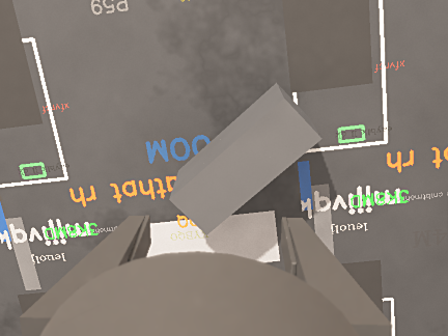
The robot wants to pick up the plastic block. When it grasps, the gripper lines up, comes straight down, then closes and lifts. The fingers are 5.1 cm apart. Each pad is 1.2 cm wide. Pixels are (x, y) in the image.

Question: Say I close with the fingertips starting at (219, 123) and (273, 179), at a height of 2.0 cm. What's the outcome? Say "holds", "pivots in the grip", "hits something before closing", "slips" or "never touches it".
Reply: holds
